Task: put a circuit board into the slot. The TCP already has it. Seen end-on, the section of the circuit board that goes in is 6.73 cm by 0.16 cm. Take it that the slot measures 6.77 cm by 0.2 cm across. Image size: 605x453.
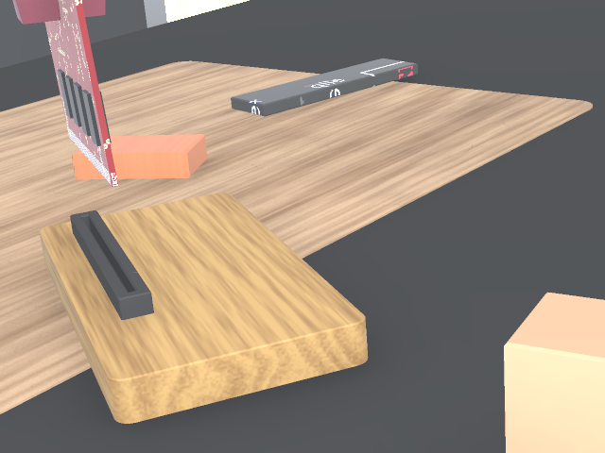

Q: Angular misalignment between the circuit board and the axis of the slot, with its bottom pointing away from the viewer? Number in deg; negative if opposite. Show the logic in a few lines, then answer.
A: If it were straight, the circuit board would be seen about 75° from end-on
It's seen about 77° from end-on
Its top leans 77 - 75 = 2° away from the viewer, so its bottom points toward the viewer
Answer: -2
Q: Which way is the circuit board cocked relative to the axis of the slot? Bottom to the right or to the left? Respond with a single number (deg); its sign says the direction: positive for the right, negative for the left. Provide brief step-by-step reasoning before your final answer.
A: Bottom at [91, 159]
30 mm back along its center line: [69, 53]
If it were straight, that would be at [75, 53]
The difference has a component of 5.3 px to the left
At about 3.78 px/mm, that's 5.3 / 3.78 = 1.4 mm
Its top leans asin(1.4 / 30) = 3° that way, so its bottom points to the right
Answer: 3
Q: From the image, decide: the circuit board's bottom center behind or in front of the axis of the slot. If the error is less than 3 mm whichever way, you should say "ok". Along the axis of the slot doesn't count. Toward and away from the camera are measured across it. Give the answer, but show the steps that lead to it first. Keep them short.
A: Bottom at [91, 159], slot at [106, 249]
Gap along the axis ≈ 26.0 mm
Pushed straight in, it lands at [105, 246]
Its miss has a component of 2.9 px away from the viewer
Scale that way ≈ 1.2 px/mm
Offset = 2.9 / 1.2 = 2.4 mm
Answer: ok
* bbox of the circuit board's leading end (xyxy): [70, 138, 117, 186]
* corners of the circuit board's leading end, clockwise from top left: [70, 139], [75, 138], [117, 184], [111, 186]
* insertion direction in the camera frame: [0.08, 0.93, 0.35]
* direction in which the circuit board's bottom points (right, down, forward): [0.13, 0.94, 0.32]
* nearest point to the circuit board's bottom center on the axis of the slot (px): [92, 162]
